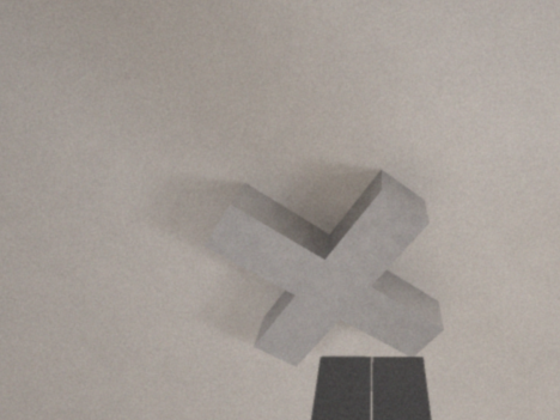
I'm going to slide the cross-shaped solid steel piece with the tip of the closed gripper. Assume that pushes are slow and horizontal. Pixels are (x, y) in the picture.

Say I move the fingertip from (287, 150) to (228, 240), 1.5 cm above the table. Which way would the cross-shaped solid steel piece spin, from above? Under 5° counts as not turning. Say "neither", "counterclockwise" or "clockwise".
counterclockwise
